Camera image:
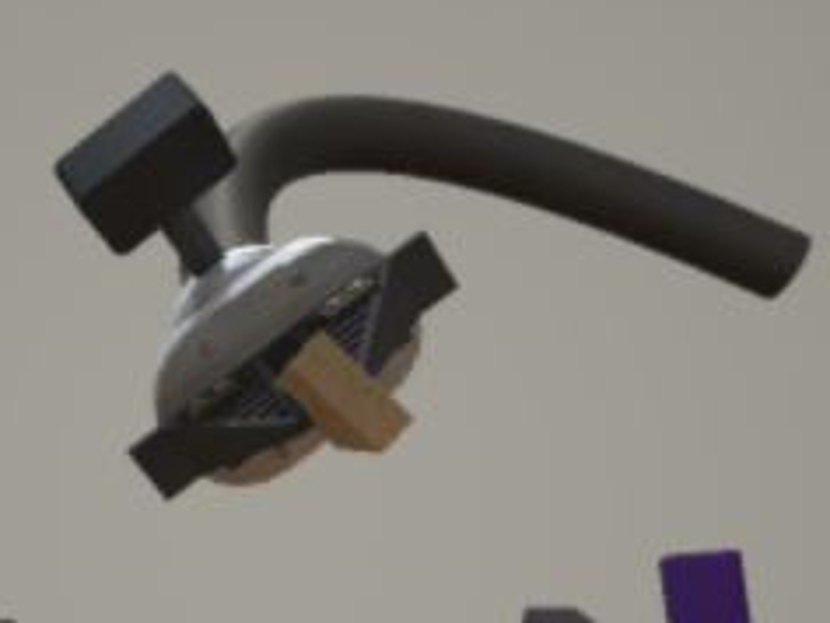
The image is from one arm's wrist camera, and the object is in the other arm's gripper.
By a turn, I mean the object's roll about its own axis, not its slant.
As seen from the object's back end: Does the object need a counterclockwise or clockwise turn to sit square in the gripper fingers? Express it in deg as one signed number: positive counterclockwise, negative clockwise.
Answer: 11

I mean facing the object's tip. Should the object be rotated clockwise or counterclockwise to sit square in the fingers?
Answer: clockwise

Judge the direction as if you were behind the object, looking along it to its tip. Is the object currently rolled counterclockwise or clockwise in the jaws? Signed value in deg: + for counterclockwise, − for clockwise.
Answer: -11
